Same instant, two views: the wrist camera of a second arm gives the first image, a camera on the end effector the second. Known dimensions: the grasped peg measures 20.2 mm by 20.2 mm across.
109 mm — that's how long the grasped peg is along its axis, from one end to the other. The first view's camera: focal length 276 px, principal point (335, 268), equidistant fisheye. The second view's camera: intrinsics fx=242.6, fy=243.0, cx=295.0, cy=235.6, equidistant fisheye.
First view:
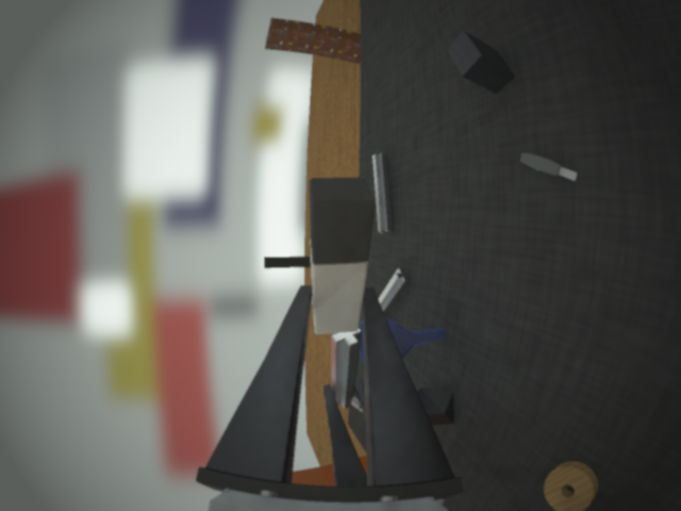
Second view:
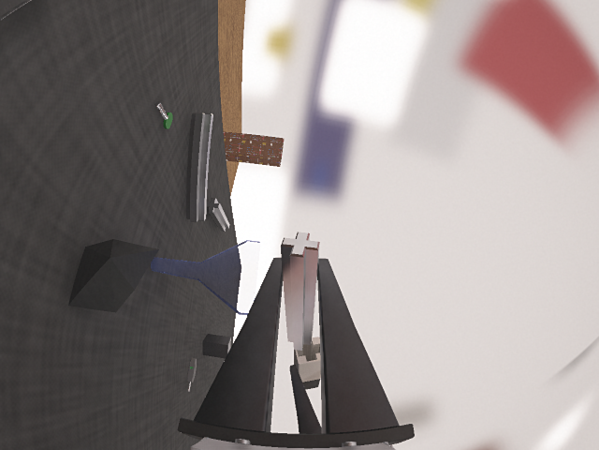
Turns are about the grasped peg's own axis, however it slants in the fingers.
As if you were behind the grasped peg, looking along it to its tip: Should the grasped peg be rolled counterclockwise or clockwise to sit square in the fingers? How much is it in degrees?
9° counterclockwise
